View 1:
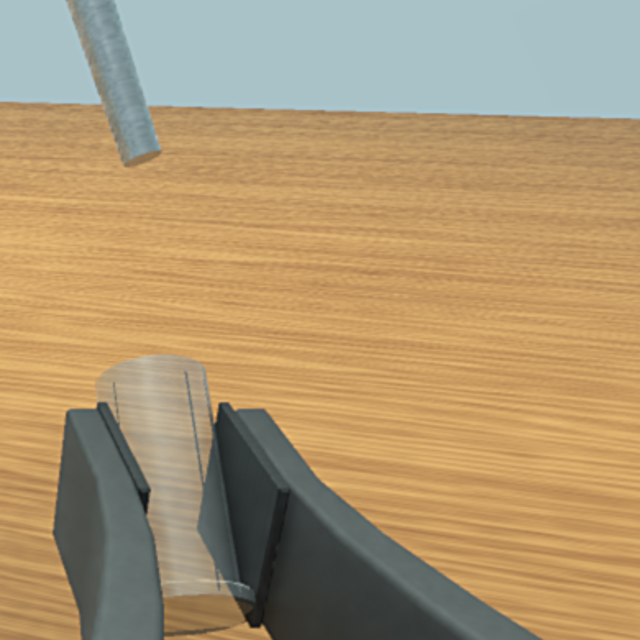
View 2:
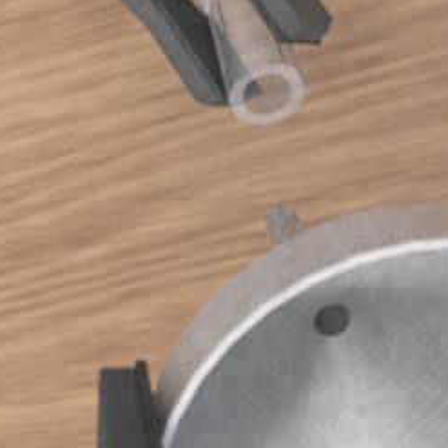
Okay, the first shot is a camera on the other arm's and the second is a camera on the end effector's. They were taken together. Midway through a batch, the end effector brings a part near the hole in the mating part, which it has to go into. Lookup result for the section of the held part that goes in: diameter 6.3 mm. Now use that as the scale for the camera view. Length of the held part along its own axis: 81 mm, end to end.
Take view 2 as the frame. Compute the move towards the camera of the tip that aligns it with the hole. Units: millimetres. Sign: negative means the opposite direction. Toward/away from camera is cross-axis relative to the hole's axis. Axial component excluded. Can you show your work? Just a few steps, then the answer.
View 2: tip at (280, 220), hole at (267, 94)
View 1: tip at (142, 158), hole at (150, 380)
Let g be the gap along the axis, d the offset away from view 2's camera, and s the offset to the right in view 2
s ≈ -3.2 mm
In view 2 it looks 19.1 mm out along the axis: 0.65 g + 0.76 d + 0.01 s = 19.1
In view 1 it looks 28.6 mm out along the axis: 0.9 g - 0.43 d - 0.09 s = 28.6
Solving: g = 30.9 mm, d = -1.2 mm
Answer: -1.2
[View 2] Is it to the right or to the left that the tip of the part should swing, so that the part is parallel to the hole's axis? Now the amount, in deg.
5° right
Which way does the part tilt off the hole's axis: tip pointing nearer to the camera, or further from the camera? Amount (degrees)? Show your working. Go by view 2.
If it were straight, the part would be seen about 46° from end-on
It's seen about 23° from end-on
Its rear end leans 46 - 23 = 23° nearer to the camera, so its tip points further from the camera
Answer: 23° further
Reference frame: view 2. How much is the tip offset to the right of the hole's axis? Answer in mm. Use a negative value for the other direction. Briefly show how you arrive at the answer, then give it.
Tip at (280, 220), hole at (267, 94)
Gap along the axis ≈ 30.8 mm
Pushed straight in, it lands at (247, 94)
Its miss has a component of 19.2 px to the left
Scale that way ≈ 5.98 px/mm
Offset = 19.2 / 5.98 = 3.2 mm
Answer: -3.2
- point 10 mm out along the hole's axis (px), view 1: (140, 308)
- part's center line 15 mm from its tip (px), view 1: (107, 52)
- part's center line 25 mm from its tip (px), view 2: (312, 282)
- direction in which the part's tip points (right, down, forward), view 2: [-0.01, -0.46, 0.89]
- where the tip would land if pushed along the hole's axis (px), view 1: (173, 369)
